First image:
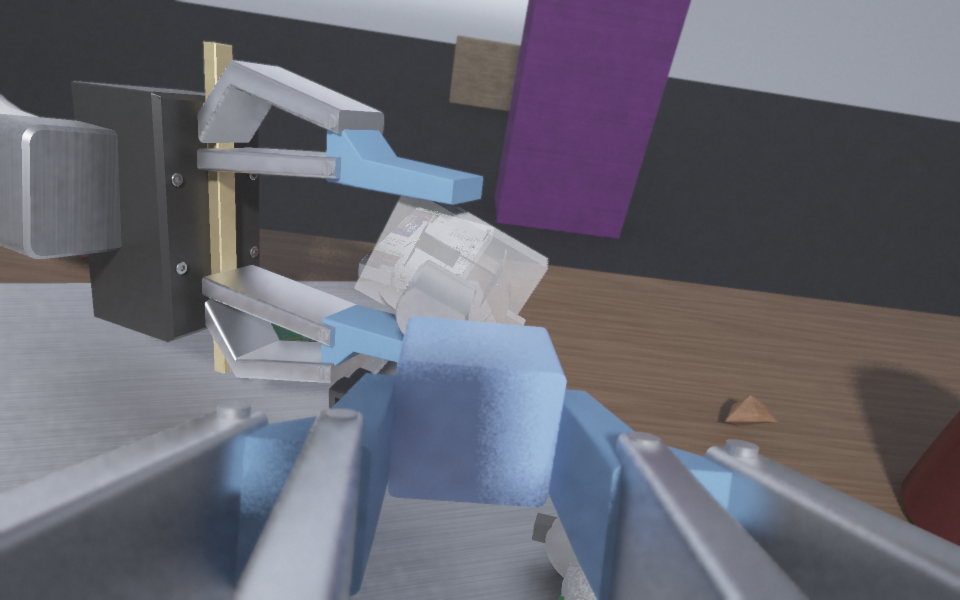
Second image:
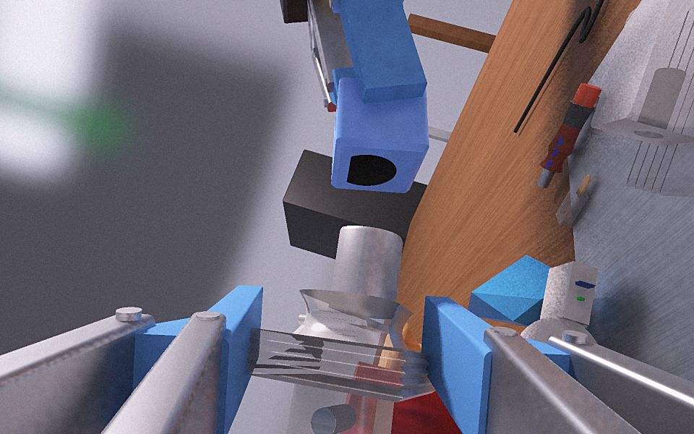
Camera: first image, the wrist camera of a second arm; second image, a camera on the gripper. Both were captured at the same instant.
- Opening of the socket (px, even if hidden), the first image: (474, 365)
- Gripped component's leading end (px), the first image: (430, 317)
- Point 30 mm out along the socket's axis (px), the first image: (471, 323)
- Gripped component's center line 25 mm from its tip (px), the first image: (444, 286)
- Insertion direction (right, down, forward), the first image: [0.03, 0.31, -0.95]
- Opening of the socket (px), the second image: (366, 171)
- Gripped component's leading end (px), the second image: (368, 235)
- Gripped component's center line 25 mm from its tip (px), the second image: (358, 316)
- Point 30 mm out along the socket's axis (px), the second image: (364, 247)
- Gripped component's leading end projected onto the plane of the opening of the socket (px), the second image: (369, 152)
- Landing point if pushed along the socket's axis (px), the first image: (424, 359)
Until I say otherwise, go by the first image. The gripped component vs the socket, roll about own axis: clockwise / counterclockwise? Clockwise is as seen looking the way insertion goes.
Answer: Counterclockwise
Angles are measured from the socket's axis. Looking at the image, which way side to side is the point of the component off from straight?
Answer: Left
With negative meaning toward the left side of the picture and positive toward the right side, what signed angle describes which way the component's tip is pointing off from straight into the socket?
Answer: -8°
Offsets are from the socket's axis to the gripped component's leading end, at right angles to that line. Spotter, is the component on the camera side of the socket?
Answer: Yes
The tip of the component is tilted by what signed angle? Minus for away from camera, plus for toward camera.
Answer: -5°
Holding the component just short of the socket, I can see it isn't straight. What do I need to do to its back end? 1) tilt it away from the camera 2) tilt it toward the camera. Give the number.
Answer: 1
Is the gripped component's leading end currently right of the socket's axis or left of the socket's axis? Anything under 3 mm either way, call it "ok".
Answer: Left
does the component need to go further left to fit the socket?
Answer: no
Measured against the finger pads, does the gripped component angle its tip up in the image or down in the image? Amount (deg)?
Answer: 5° down
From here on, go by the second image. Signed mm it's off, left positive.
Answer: -1 mm
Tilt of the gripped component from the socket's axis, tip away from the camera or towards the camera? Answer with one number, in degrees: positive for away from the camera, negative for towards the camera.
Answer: -7
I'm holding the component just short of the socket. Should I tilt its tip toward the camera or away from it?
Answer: Away from the camera.
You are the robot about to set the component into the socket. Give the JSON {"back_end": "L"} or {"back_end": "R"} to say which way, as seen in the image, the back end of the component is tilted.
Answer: {"back_end": "L"}
